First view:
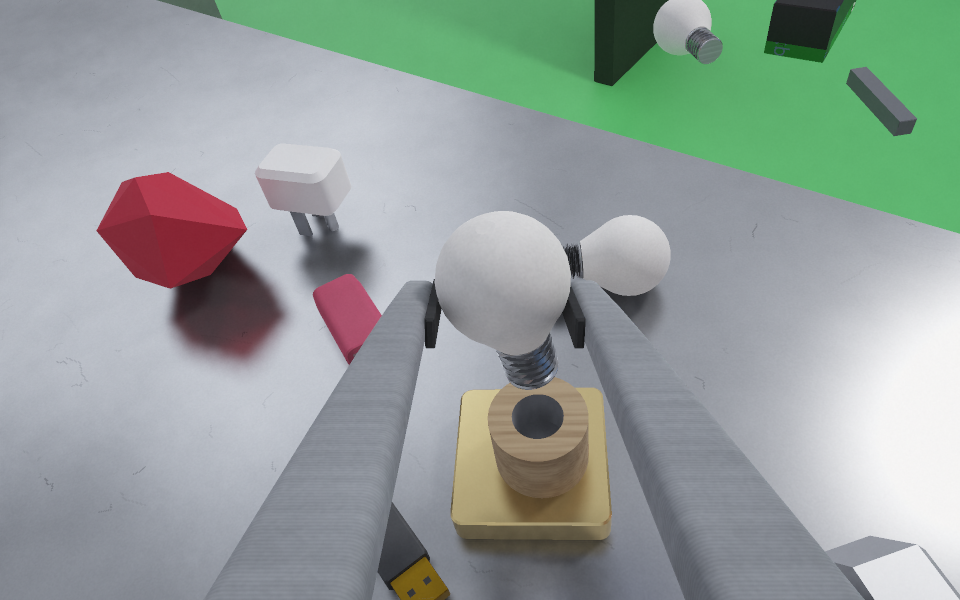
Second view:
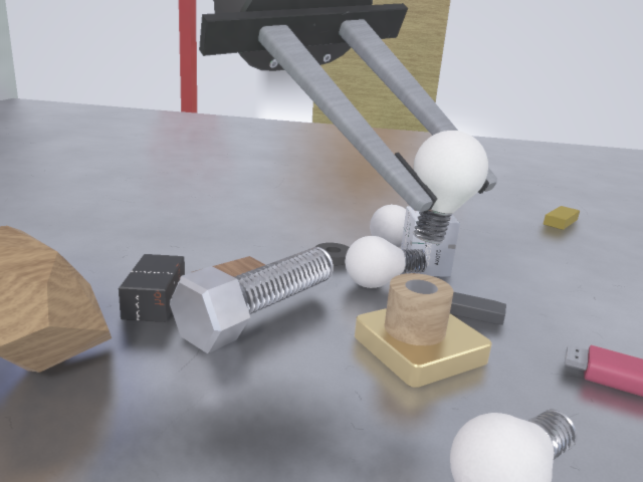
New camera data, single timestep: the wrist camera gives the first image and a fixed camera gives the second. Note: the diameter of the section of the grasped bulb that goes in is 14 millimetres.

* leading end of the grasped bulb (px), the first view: (532, 369)
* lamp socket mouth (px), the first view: (537, 416)
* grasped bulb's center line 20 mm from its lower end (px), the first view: (514, 315)
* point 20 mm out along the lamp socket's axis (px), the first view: (533, 373)
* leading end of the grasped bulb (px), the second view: (427, 237)
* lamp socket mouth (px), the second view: (421, 286)
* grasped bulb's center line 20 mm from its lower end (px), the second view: (441, 194)
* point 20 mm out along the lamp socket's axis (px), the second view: (427, 245)
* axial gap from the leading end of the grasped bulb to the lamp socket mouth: 23.0 mm
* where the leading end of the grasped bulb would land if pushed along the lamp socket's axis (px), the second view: (420, 286)
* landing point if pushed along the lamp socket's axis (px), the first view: (537, 418)

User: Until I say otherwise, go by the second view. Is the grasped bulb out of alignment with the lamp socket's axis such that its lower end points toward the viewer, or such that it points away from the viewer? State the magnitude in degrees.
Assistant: 3° toward

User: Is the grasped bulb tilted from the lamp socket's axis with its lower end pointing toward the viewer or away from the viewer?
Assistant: toward

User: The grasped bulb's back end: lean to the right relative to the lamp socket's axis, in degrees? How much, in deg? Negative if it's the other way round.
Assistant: 8

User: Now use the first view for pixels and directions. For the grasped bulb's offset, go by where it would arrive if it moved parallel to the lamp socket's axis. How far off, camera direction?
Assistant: 0.7 mm too close to the camera.

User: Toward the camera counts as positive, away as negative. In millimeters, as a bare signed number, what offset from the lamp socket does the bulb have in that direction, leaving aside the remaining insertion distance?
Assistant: 0.7

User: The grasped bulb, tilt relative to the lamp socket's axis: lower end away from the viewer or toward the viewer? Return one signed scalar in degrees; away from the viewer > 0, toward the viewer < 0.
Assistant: -4

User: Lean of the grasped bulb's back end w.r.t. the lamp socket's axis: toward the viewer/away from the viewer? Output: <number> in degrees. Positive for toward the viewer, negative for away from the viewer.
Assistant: -4
